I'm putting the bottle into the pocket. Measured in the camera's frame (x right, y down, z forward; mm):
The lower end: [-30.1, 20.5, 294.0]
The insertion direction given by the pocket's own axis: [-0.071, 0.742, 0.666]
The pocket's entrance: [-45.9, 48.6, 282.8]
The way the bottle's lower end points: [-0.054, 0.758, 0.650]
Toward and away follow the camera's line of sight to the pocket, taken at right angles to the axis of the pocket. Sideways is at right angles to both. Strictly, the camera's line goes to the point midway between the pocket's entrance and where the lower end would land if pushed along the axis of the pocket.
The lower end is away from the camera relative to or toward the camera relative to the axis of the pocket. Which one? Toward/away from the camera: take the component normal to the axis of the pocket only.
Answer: away
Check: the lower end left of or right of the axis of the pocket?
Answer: right
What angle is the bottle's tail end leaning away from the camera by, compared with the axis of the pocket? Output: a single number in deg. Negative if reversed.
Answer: 1
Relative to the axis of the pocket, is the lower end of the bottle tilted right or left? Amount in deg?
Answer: 1° right
